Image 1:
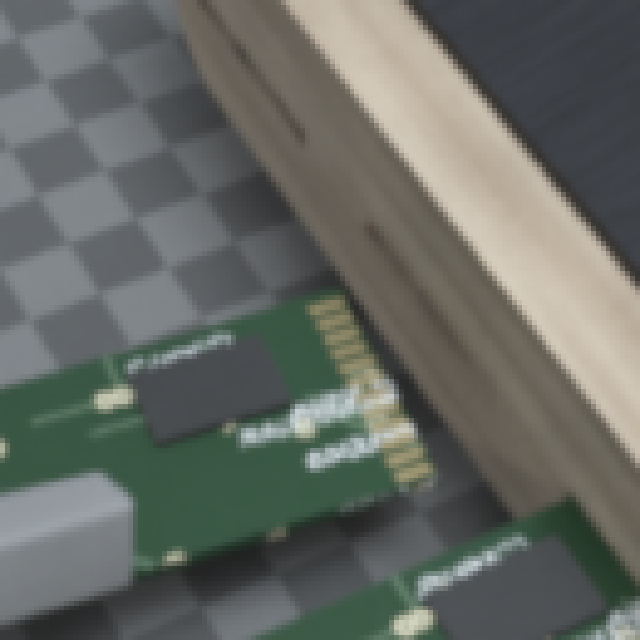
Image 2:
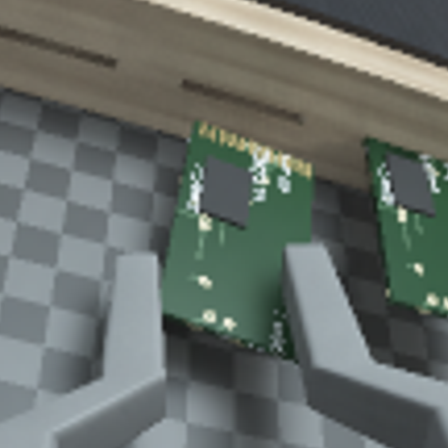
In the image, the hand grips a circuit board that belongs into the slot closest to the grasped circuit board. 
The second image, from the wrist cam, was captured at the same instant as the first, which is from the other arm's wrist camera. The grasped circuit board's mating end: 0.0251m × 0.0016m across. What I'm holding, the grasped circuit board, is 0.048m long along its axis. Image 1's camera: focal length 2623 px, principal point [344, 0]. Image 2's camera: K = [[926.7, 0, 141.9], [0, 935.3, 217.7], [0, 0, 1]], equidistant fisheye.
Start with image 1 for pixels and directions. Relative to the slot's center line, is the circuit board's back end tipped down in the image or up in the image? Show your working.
Leading end at [387, 382]
20 mm back along its center line: [197, 441]
If it were straight, that would be at [206, 457]
The difference has a component of 17.9 px up in the image
At about 10.47 px/mm, that's 17.9 / 10.47 = 1.7 mm
Its back end leans asin(1.7 / 20) = 5° that way, so its leading end points down in the image
So: up
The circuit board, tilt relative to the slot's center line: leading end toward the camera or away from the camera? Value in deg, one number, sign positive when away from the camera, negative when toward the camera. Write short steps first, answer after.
If it were straight, the circuit board would be seen about 70° from end-on
It's seen about 74° from end-on
Its back end leans 74 - 70 = 4° away from the camera, so its leading end points toward the camera
So: -4
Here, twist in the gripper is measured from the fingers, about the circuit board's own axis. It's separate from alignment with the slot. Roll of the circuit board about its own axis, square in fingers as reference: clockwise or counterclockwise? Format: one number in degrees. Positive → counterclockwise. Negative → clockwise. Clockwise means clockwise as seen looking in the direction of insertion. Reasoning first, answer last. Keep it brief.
Across its leading end, its midline runs from [339, 292] to [438, 479]
Square in the fingers, that would run from [341, 326] to [437, 444]
So it's rolled about 21° clockwise
So: -21
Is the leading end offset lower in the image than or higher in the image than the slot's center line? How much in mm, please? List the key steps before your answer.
Leading end at [387, 382], slot at [428, 308]
Gap along the axis ≈ 6.5 mm
Pushed straight in, it lands at [444, 359]
Its miss has a component of 53.1 px down in the image
Scale that way ≈ 10.11 px/mm
Offset = 53.1 / 10.11 = 5.3 mm
So: lower, 5.3 mm
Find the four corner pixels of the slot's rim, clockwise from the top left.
[366, 214], [497, 391], [495, 407], [365, 230]
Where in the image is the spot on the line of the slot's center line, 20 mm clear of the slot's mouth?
[250, 380]
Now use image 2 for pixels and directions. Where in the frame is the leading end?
[253, 144]
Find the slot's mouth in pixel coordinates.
[244, 102]
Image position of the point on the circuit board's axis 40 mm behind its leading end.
[233, 302]
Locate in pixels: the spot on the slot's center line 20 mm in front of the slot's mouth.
[246, 173]
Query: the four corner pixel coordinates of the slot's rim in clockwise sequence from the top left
[183, 78], [307, 116], [302, 125], [179, 88]
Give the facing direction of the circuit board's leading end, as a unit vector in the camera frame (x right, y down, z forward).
[0.17, -0.69, 0.70]
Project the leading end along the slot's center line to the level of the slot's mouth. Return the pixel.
[252, 122]
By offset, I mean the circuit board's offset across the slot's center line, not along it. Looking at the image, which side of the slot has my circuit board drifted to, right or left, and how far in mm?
Right, 1.5 mm
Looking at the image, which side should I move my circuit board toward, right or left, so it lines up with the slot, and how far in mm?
Left, 1.5 mm
